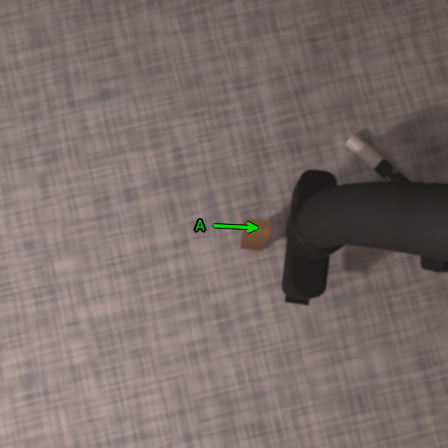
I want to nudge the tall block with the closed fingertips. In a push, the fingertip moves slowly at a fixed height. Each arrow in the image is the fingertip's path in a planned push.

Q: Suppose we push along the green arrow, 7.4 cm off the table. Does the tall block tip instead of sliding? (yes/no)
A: yes

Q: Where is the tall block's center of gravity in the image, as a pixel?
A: (253, 236)
